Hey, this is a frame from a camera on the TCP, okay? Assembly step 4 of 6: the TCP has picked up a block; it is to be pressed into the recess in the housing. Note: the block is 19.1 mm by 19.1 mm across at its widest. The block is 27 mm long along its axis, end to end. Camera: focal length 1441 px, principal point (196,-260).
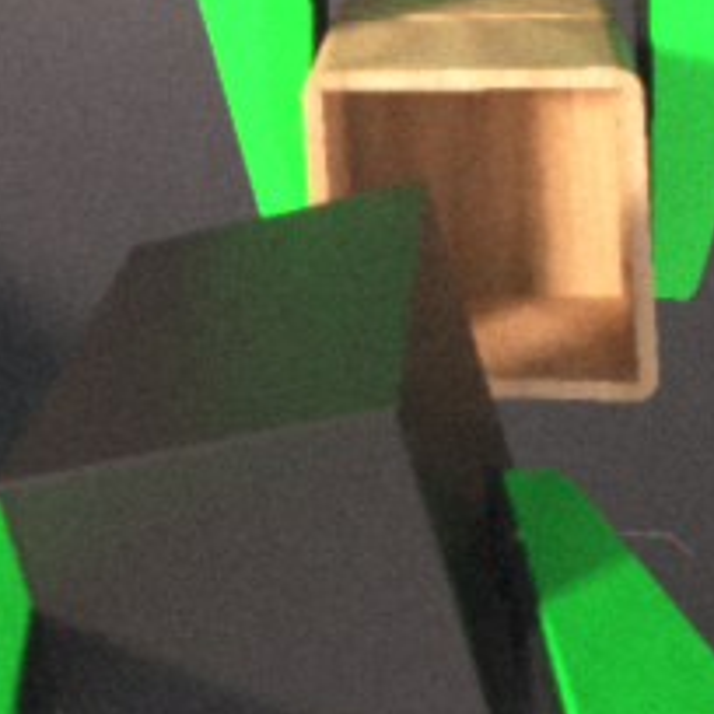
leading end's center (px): (322,358)
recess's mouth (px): (477,234)
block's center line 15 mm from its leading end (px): (288,498)
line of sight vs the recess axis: 22 deg
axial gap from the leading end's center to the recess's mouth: 14.8 mm
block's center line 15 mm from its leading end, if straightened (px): (288,496)
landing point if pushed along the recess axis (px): (345,260)
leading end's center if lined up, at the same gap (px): (474,330)
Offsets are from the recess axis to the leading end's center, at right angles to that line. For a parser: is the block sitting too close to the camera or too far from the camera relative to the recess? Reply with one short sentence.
It is too far from the camera.
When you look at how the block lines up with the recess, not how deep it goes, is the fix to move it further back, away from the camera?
No
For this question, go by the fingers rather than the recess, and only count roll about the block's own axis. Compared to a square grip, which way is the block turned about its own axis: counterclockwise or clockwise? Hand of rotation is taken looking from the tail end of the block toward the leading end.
counterclockwise
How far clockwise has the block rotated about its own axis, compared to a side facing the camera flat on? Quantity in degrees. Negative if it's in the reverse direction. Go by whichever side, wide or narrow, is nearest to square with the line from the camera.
-30
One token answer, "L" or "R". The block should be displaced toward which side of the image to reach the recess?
R
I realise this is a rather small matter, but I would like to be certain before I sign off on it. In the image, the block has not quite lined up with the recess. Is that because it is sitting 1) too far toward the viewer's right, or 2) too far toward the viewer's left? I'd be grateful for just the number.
2
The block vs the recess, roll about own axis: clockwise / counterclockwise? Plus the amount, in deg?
13 deg counterclockwise
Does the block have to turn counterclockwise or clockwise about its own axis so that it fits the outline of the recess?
clockwise
